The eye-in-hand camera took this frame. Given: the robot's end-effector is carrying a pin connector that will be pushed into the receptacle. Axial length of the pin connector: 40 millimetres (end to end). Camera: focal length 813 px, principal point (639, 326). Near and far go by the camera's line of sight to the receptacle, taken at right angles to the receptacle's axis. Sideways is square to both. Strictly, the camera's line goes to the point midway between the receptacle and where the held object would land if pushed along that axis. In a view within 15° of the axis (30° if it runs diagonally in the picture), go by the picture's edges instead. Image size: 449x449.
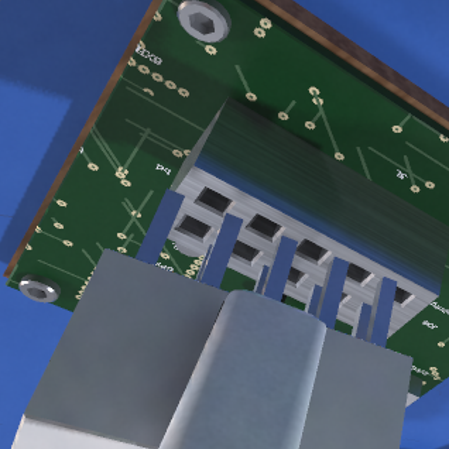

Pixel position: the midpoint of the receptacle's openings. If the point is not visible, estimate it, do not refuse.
(300, 264)

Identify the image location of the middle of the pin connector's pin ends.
(278, 257)

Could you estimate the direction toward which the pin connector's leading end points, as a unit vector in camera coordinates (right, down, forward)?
[-0.05, -0.79, 0.62]

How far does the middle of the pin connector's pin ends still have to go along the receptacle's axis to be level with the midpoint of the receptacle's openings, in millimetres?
6.5 mm

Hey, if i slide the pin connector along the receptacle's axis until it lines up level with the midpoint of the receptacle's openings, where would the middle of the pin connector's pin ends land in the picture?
(289, 227)

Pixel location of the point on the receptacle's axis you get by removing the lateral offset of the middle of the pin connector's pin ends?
(290, 293)

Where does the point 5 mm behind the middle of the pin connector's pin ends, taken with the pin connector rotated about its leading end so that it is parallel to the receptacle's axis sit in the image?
(269, 282)

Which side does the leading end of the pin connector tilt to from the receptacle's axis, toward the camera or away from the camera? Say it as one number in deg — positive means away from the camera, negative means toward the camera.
+1

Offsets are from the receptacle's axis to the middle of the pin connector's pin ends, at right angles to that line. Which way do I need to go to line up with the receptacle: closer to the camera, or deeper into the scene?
Deeper into the scene.

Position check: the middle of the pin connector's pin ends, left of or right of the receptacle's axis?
Left

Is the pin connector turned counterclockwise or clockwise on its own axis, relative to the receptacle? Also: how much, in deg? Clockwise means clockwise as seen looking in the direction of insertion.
Counterclockwise, 6 degrees

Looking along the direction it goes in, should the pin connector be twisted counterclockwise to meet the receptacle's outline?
No.

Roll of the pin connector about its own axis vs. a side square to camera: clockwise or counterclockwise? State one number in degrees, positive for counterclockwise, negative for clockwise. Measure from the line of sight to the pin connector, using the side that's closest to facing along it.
-9
